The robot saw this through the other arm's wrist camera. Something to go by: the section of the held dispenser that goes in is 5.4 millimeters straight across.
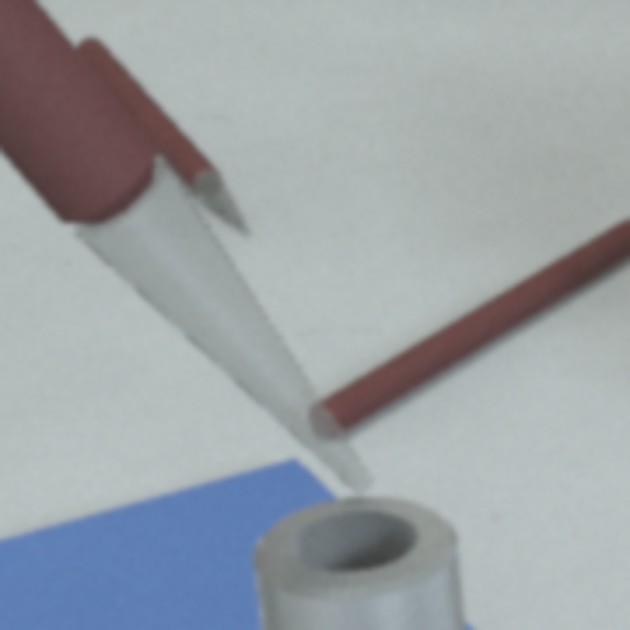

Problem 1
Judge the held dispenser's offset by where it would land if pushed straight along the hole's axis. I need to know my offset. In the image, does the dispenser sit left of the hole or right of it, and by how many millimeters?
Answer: Right of it, 0.8 mm

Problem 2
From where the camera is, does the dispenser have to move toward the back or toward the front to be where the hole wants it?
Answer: front

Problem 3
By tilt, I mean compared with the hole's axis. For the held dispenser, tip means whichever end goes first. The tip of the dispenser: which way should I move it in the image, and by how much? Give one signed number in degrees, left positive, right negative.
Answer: 30°

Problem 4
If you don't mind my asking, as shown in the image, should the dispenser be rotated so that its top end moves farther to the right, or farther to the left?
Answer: Its top end should move 30° farther to the right.
